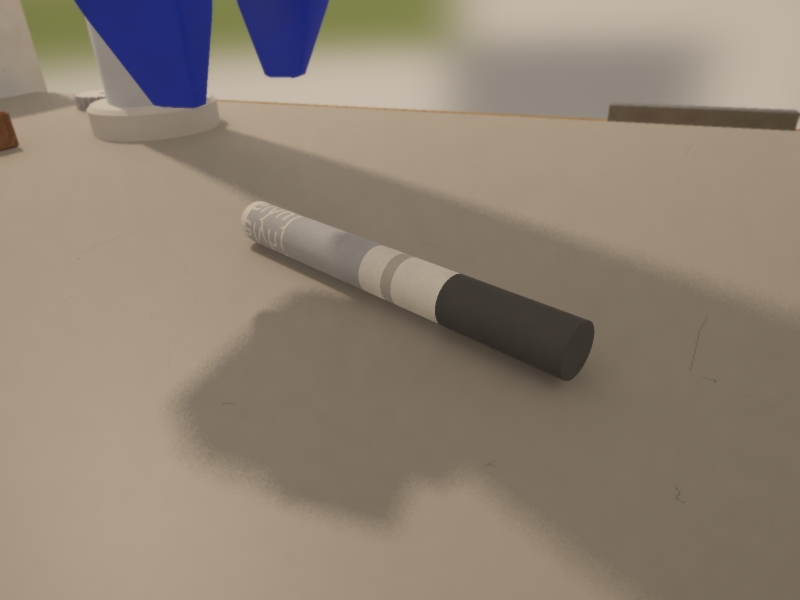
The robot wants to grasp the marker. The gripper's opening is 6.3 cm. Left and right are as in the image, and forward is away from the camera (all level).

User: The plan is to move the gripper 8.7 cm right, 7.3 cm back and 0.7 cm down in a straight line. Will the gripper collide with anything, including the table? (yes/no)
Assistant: no
